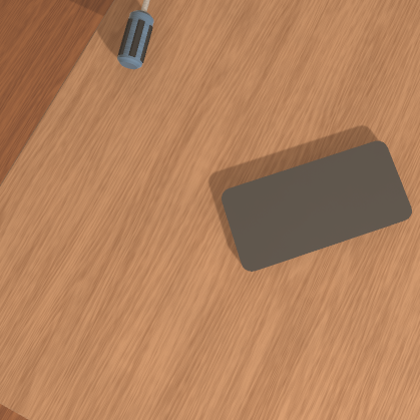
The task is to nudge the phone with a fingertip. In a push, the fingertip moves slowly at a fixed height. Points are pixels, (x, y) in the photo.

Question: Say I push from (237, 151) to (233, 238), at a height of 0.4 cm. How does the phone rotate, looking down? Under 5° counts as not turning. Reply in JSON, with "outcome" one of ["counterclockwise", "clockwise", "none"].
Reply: {"outcome": "counterclockwise"}
